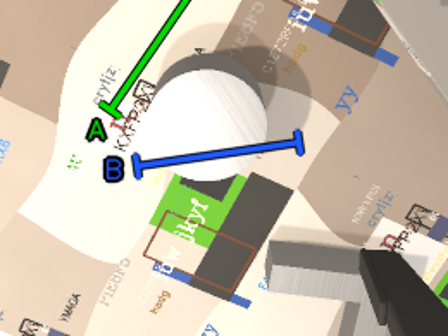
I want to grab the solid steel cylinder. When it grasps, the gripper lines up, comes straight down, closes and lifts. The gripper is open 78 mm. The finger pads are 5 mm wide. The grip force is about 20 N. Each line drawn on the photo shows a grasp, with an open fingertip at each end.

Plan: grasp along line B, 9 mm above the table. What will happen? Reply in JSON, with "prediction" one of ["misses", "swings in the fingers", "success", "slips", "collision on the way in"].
{"prediction": "slips"}
